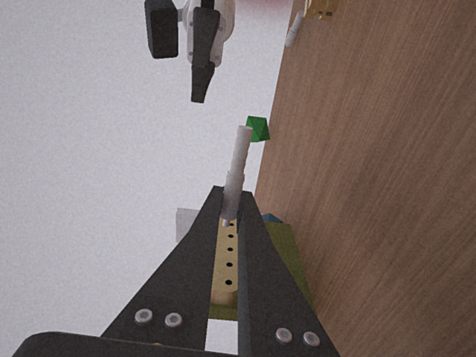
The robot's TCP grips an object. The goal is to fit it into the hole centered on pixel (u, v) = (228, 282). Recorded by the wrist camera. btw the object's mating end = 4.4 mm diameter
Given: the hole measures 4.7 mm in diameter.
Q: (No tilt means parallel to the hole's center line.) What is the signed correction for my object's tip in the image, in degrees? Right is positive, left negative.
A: 3.6°

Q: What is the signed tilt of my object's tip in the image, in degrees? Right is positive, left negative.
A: -3.6°

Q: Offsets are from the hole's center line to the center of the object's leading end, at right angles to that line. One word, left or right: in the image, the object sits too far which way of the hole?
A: left

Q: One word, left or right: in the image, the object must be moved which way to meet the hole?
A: right

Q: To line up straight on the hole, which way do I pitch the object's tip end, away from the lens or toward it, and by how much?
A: Away from the lens, 3.1°

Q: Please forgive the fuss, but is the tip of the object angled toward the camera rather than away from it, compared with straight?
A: Yes

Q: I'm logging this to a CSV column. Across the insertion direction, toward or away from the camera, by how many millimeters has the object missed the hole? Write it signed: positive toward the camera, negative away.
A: -13.4
